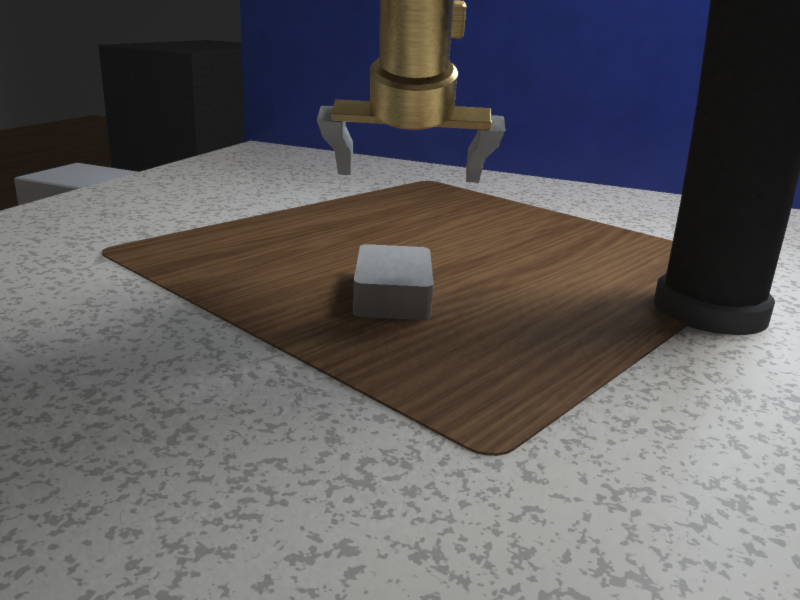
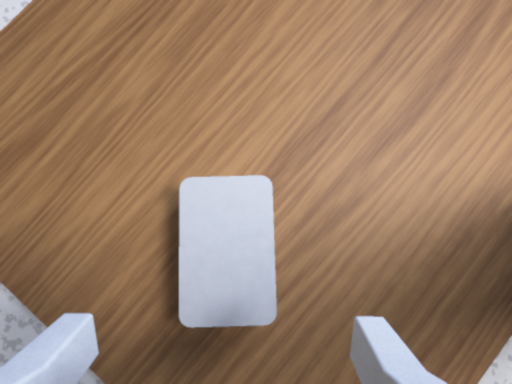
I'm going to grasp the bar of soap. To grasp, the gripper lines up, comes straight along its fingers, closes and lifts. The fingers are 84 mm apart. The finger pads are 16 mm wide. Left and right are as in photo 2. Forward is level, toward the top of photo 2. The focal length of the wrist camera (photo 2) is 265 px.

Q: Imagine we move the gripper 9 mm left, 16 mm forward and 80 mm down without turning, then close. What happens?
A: It's held firmly, and lifts cleanly.

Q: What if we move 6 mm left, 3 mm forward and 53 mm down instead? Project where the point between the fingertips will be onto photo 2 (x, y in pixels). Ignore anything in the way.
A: (223, 287)

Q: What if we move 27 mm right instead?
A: (306, 336)
